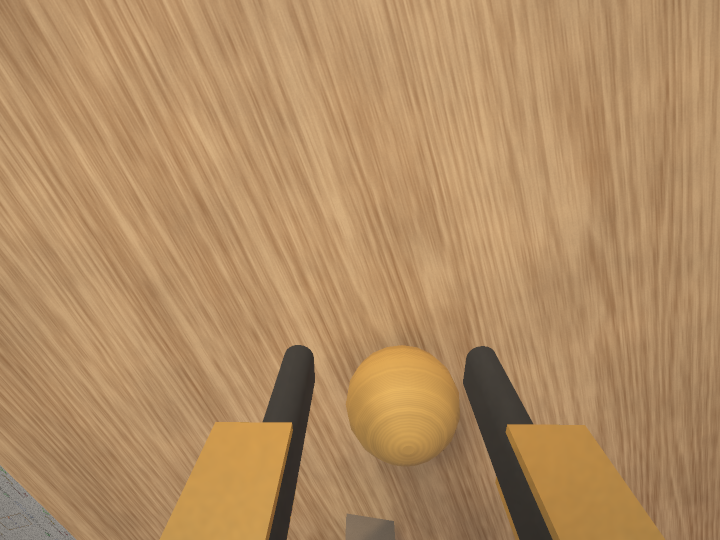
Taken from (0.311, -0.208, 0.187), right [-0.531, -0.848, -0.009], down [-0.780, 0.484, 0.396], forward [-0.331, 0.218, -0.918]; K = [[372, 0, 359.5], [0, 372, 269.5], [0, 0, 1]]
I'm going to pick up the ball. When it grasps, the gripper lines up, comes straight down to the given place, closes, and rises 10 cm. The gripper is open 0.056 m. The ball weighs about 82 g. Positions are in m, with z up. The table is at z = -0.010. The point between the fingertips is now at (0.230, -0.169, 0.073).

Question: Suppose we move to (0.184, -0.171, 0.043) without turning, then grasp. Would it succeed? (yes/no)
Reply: no

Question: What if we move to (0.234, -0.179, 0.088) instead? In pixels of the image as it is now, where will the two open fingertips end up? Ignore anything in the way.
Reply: (328, 372) and (497, 373)

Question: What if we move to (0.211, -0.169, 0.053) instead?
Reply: (345, 368) and (471, 369)
